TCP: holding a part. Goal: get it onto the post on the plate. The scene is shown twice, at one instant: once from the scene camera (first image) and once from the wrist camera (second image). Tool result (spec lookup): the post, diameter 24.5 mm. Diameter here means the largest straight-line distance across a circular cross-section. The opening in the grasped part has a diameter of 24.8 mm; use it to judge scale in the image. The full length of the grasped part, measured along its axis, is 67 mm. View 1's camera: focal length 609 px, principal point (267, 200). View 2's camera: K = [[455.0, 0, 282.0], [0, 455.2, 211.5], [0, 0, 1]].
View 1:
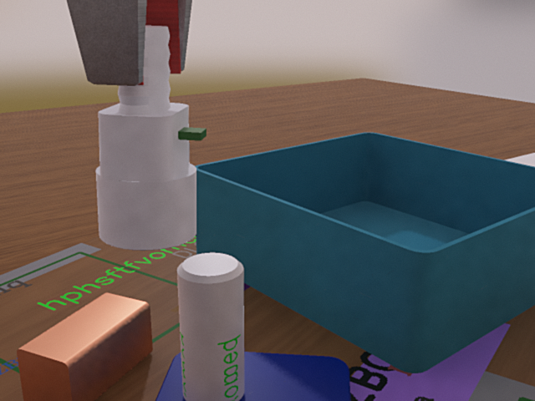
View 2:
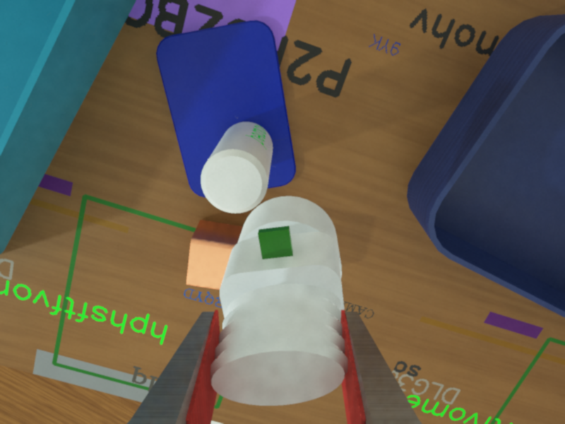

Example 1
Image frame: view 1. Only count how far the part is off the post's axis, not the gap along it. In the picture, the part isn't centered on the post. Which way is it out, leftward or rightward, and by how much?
Leftward, 21 mm
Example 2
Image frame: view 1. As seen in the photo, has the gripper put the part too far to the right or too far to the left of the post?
It has put it too far to the left.
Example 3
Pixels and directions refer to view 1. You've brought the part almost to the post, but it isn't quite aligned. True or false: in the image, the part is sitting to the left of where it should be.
True
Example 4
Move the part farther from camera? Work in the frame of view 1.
Yes
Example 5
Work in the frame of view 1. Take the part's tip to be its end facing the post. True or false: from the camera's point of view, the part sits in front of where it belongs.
True
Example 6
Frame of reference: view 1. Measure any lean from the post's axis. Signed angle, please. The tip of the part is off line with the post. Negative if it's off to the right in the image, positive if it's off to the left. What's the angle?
2°
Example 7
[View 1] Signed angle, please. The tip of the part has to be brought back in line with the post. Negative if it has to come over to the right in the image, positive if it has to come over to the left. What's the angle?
-2°
